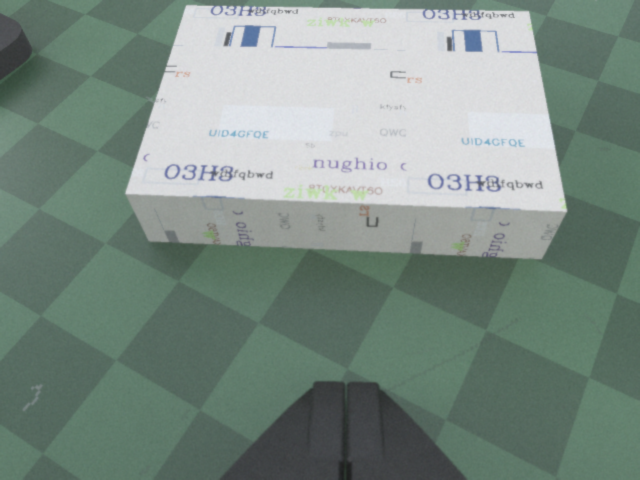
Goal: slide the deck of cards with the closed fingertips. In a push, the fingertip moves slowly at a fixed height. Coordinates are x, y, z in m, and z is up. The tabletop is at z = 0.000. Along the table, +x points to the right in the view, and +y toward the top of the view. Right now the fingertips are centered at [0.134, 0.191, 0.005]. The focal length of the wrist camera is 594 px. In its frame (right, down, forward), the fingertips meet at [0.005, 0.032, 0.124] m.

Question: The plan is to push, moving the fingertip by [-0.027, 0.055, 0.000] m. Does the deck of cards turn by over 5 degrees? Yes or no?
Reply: Yes

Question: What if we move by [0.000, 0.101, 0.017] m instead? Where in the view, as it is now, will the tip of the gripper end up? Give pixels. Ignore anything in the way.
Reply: [337, 21]
